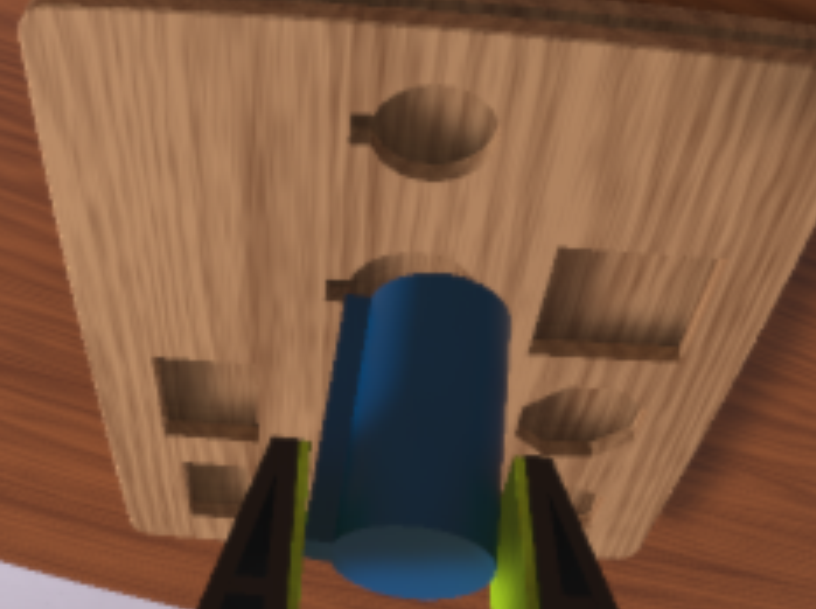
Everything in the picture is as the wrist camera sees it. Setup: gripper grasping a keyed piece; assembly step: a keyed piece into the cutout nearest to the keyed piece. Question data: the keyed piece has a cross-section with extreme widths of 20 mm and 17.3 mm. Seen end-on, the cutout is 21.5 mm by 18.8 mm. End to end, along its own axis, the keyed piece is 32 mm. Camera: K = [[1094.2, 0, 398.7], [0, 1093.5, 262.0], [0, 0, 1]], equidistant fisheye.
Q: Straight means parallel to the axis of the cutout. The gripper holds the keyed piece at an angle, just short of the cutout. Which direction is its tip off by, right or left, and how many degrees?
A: Right, 5 degrees
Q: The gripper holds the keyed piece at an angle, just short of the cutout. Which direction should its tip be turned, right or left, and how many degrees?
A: Left, 5 degrees
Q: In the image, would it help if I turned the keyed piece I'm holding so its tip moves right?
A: No
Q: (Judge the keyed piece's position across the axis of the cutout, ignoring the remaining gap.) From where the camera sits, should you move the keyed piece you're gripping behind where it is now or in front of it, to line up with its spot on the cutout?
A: Behind
